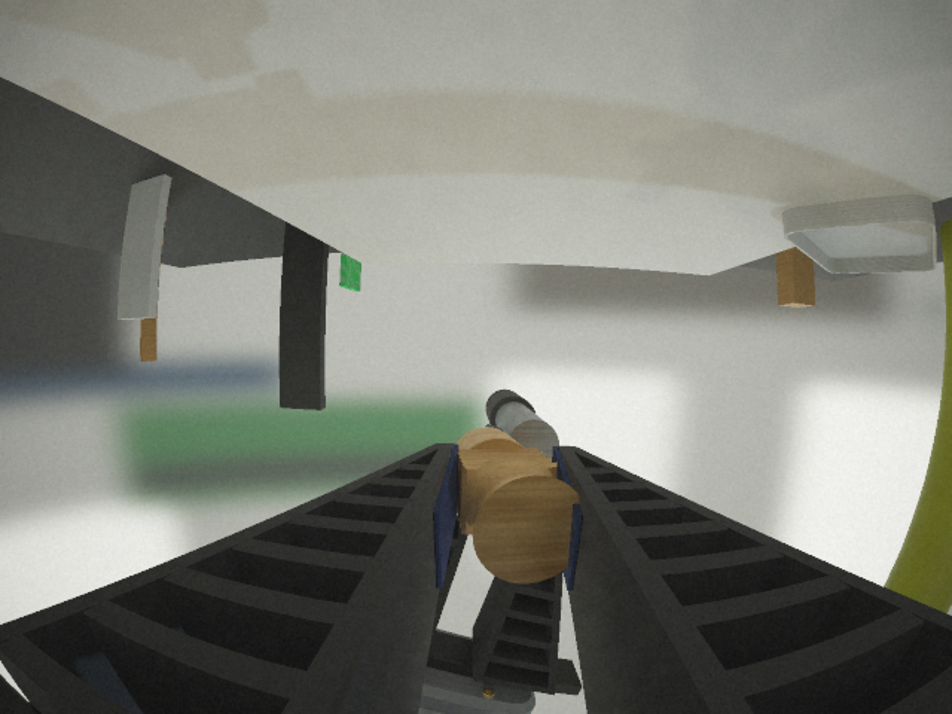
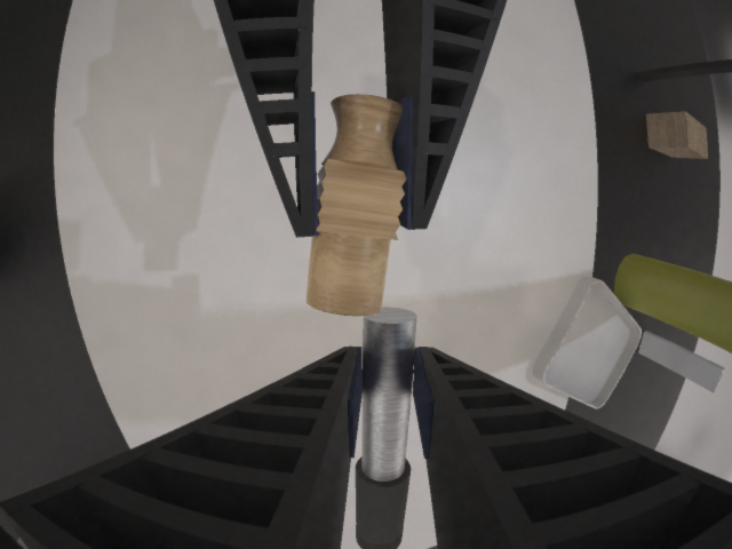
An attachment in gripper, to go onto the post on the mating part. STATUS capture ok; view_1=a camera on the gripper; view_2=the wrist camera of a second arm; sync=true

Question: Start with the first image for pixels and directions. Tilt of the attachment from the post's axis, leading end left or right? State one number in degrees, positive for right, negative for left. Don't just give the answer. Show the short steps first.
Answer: Leading end at [485, 461]
50 mm back along its center line: [525, 522]
If it were straight, that would be at [495, 523]
The difference has a component of 30.9 px right
At about 5.44 px/mm, that's 30.9 / 5.44 = 5.7 mm
Its tail end leans asin(5.7 / 50) = 7° that way, so its leading end points left
Final answer: -7

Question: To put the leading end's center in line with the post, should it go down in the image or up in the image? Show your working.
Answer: Leading end at [485, 461], post at [533, 445]
Gap along the axis ≈ 5.1 mm
Pushed straight on, it lands at [484, 458]
Its miss has a component of 11.7 px down in the image
Scale that way ≈ 3.16 px/mm
Offset = 11.7 / 3.16 = 3.7 mm
Final answer: Up
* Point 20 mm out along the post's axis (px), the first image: [544, 460]
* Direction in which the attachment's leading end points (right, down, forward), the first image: [-0.14, -0.02, 0.99]
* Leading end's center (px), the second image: [343, 304]
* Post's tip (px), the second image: [390, 314]
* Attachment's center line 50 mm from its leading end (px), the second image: [366, 124]
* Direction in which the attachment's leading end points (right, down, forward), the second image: [-0.13, 0.97, 0.19]
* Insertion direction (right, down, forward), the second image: [-0.02, 0.98, 0.22]
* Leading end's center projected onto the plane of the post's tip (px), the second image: [343, 322]
